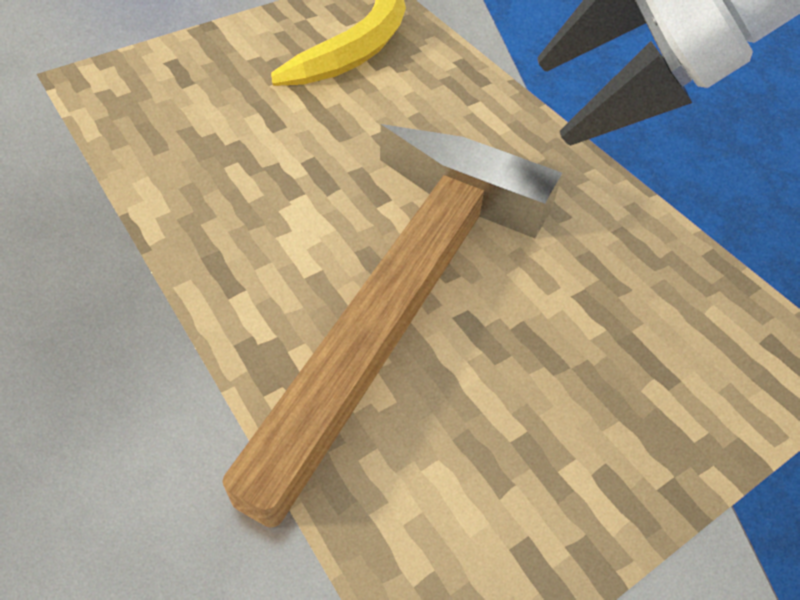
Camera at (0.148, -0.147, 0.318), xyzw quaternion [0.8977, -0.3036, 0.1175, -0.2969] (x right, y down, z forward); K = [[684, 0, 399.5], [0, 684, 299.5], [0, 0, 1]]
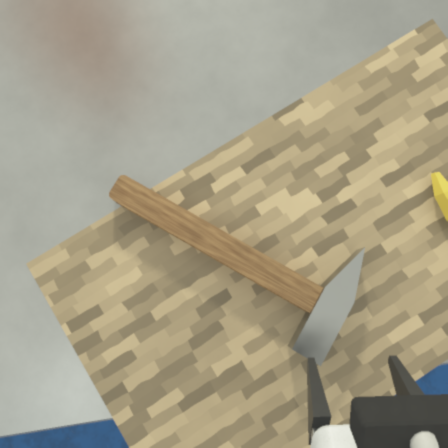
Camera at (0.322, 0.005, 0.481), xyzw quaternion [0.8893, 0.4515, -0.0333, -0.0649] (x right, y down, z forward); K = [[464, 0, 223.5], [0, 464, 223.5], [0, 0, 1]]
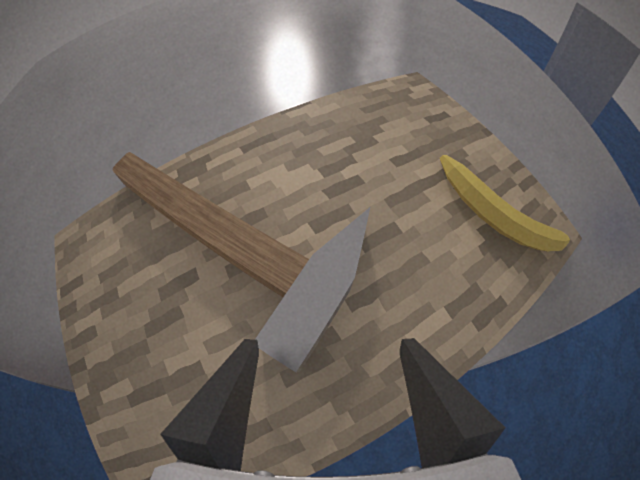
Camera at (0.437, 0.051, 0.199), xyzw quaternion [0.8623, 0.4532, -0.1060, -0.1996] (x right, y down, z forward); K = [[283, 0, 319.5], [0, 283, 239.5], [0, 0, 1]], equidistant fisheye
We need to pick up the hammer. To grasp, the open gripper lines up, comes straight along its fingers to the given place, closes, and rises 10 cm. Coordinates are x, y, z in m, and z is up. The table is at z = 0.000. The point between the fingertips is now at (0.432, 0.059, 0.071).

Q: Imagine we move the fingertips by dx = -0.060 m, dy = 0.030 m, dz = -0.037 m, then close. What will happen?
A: The fingers miss it, and close on air.

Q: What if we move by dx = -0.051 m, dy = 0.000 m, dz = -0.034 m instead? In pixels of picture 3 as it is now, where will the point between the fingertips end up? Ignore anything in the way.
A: (279, 281)

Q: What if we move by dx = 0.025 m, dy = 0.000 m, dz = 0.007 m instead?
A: (365, 394)

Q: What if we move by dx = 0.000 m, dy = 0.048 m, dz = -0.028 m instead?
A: (396, 301)

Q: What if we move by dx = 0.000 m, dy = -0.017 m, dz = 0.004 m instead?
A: (296, 369)

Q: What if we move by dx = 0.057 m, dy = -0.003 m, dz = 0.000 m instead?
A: (398, 447)

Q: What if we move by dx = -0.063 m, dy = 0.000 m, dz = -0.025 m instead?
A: (267, 261)

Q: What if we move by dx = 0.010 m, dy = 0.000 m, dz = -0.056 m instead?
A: (336, 367)

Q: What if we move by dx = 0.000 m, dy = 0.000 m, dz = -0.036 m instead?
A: (327, 352)
